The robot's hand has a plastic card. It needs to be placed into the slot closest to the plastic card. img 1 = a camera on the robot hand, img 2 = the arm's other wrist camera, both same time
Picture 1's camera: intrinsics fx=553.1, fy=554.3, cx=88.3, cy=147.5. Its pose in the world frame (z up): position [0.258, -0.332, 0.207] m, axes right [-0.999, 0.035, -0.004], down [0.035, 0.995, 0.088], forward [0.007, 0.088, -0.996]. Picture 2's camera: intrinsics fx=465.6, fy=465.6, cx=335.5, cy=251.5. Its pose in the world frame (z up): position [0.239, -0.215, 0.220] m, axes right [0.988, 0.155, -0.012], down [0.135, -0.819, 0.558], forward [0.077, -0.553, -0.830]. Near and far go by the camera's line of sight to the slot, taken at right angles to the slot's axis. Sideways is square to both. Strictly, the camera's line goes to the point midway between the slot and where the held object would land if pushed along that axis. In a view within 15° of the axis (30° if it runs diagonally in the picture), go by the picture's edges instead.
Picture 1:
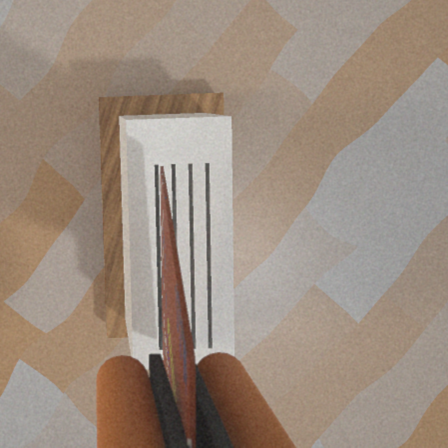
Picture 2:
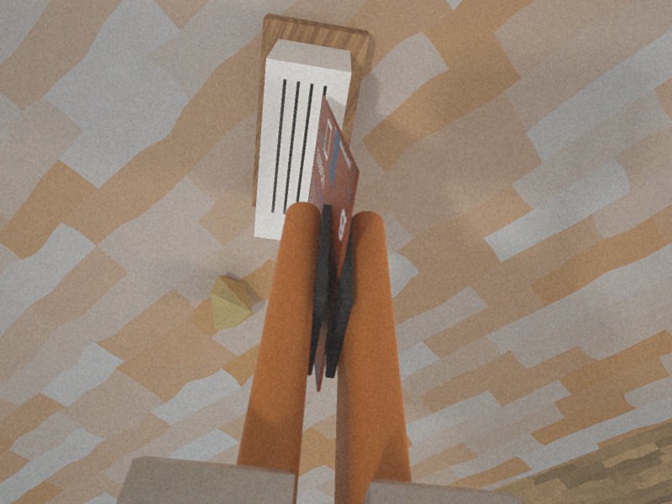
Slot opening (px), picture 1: (158, 258)
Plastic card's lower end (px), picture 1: (163, 262)
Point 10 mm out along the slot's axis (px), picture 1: (163, 269)
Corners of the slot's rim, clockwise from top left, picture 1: (154, 168), (158, 168), (163, 346), (158, 346)
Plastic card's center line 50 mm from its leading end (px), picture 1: (174, 375)
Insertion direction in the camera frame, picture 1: [0.00, -0.09, 1.00]
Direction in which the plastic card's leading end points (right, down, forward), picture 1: [0.09, -0.21, 0.97]
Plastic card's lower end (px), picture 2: (313, 170)
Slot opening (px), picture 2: (315, 157)
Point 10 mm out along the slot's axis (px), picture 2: (314, 167)
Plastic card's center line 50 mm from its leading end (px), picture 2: (323, 225)
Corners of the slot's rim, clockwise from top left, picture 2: (323, 88), (326, 89), (308, 215), (305, 215)
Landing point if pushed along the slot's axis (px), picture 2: (314, 160)
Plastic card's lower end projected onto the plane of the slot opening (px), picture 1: (159, 253)
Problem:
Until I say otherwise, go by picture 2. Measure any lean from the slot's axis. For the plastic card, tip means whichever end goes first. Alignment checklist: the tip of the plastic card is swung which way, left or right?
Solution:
left
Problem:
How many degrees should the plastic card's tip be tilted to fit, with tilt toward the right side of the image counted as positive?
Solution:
5°
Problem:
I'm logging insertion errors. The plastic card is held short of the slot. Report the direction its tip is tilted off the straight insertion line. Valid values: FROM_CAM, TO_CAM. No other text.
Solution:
FROM_CAM
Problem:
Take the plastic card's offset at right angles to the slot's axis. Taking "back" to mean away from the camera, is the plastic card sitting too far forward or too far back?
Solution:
too far back
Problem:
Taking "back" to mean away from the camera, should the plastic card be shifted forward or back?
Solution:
forward
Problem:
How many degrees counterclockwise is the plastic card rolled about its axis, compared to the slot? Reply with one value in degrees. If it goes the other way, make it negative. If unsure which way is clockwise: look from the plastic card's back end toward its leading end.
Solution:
0
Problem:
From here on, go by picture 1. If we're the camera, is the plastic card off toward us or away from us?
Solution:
toward us
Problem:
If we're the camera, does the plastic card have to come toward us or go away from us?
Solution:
away from us
